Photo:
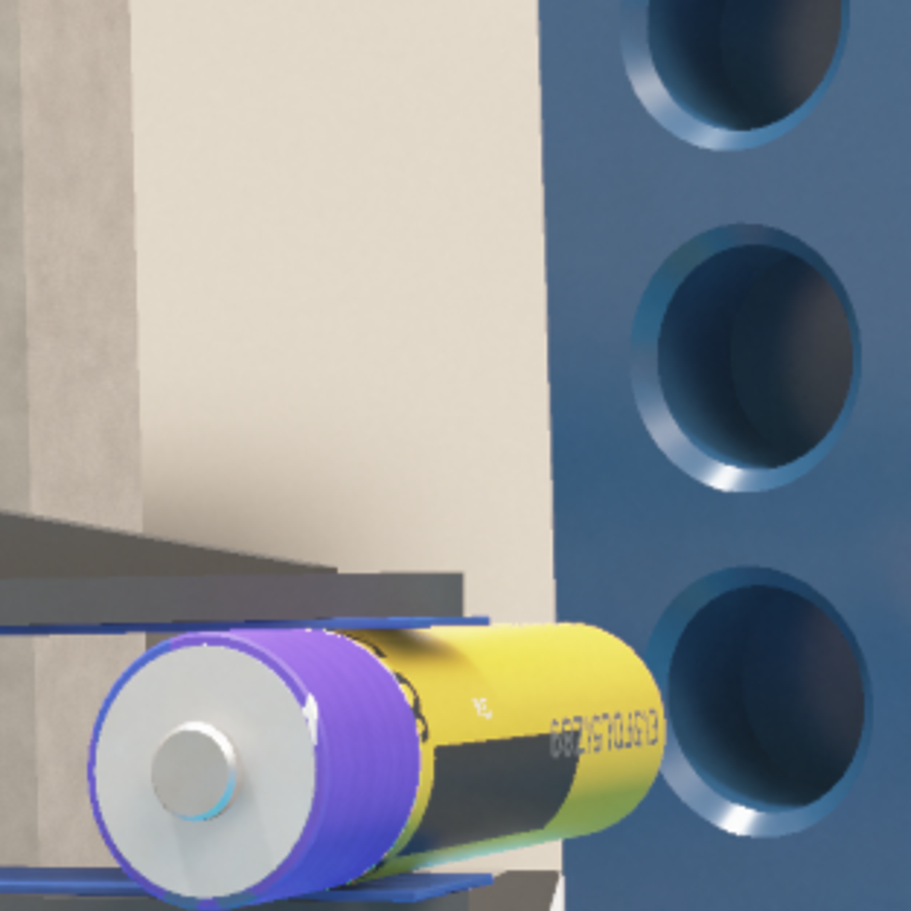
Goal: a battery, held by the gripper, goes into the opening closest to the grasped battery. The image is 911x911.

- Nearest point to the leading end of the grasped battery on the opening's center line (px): (579, 739)
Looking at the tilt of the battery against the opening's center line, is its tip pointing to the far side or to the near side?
Far side
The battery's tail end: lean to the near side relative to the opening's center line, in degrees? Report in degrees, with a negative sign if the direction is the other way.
12
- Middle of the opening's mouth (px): (753, 701)
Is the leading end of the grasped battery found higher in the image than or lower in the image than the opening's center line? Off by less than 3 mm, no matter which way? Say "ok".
ok
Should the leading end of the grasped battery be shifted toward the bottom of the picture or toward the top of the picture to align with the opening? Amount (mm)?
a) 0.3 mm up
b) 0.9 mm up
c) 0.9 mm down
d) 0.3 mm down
c
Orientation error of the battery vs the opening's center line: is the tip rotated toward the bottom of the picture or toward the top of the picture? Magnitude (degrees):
Down, 2°
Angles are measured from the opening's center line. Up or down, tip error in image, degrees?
Down 2°
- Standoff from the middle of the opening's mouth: 23.5 mm
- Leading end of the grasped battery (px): (568, 728)
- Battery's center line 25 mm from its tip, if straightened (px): (339, 778)
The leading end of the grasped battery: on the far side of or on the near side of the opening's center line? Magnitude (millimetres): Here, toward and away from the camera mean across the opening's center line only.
Far side, 0.7 mm
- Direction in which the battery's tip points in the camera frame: [0.36, 0.10, 0.93]
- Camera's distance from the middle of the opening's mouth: 21.5 cm
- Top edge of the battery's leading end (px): (548, 625)
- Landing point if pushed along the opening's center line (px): (743, 691)
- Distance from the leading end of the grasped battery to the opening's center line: 1.1 mm
